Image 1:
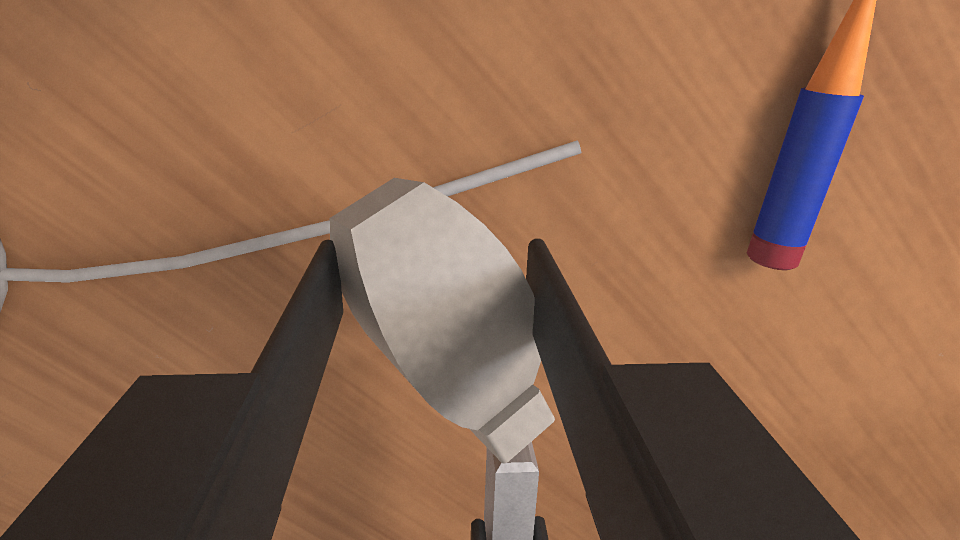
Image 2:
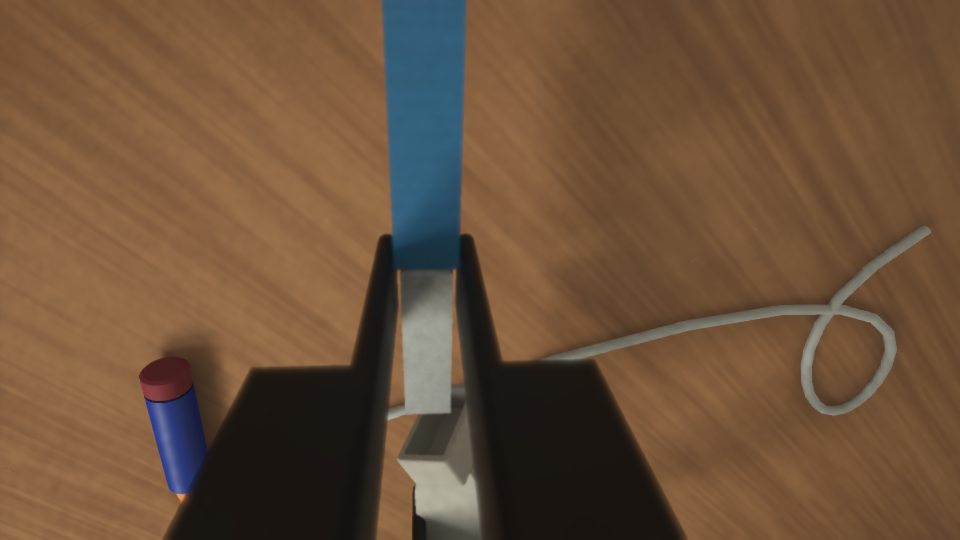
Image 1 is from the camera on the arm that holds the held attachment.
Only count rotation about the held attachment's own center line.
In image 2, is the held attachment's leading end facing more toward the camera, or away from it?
toward
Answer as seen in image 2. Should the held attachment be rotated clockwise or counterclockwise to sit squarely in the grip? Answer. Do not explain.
counterclockwise
